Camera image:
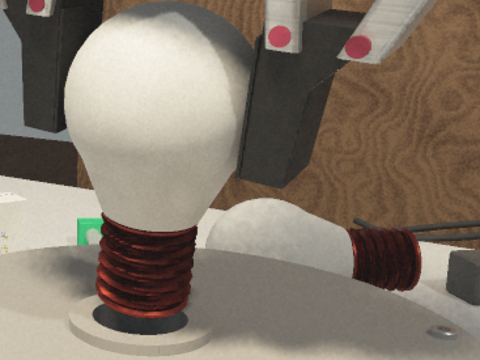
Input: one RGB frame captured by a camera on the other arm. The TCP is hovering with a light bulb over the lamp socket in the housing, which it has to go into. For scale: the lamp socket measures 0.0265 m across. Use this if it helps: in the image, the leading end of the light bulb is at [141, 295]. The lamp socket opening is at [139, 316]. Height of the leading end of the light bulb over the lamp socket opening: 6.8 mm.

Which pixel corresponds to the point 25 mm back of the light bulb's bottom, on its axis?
[150, 213]
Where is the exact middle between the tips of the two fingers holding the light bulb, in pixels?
[157, 143]
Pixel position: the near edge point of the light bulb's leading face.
[140, 317]
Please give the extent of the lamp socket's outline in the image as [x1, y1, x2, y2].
[92, 299, 188, 335]
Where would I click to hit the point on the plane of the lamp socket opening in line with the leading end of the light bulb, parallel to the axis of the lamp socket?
[140, 318]
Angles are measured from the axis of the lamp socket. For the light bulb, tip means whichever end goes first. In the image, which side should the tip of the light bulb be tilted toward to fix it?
Right
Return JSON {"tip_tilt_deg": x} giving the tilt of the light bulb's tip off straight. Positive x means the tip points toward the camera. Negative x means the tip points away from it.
{"tip_tilt_deg": -10}
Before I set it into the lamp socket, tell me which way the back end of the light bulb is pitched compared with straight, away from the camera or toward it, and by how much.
Toward the camera by 10°
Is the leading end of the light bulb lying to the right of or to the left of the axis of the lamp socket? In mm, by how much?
right, 0.3 mm
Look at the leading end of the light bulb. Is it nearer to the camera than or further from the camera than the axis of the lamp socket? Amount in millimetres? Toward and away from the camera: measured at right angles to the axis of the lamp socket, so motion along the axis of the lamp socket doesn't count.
nearer, 1.8 mm
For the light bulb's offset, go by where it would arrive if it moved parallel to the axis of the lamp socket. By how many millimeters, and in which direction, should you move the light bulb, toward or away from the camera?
1.8 mm away from the camera
